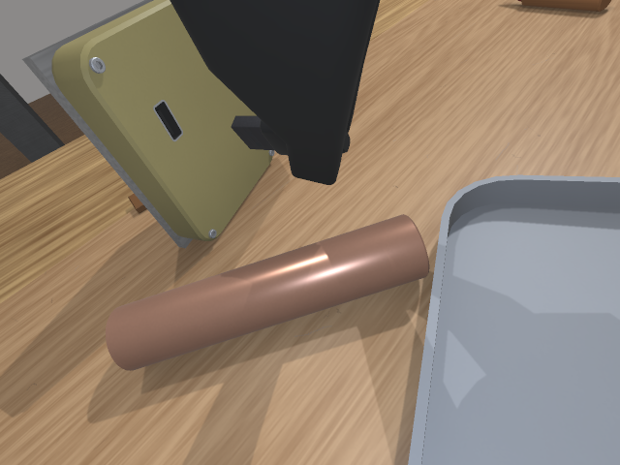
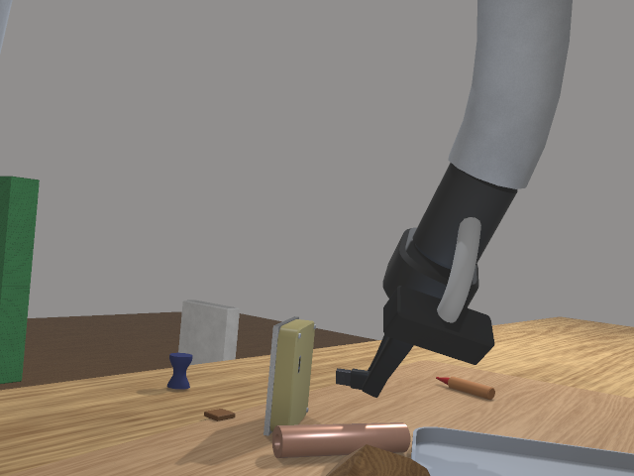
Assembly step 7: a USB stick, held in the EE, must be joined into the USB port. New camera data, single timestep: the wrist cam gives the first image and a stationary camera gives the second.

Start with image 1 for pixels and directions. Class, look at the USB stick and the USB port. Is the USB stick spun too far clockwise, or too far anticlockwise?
anticlockwise
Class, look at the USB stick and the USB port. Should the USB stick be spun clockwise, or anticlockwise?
clockwise
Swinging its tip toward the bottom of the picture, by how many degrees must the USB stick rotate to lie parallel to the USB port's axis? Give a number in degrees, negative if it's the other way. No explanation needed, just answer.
1.8
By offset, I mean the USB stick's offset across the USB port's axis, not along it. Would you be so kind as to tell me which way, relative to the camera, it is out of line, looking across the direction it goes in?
Away from the camera
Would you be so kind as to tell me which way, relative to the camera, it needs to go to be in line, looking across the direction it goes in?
Toward the camera
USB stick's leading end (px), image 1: (242, 133)
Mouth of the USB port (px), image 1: (169, 121)
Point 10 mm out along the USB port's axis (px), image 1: (189, 120)
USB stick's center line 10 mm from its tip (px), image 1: (267, 133)
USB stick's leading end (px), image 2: (336, 375)
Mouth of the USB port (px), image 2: (299, 364)
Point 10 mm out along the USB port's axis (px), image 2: (311, 366)
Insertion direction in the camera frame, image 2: [-0.98, -0.09, 0.20]
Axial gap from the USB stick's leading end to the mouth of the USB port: 30 mm
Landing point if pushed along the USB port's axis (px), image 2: (298, 371)
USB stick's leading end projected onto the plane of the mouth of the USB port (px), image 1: (176, 134)
